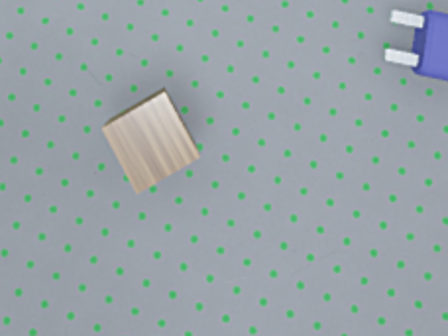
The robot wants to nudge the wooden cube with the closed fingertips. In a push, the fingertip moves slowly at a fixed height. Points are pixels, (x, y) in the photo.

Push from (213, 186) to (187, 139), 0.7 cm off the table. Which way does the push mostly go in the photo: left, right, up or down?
up

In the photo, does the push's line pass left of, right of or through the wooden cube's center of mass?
Right of it

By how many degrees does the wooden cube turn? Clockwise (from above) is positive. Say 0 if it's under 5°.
-18
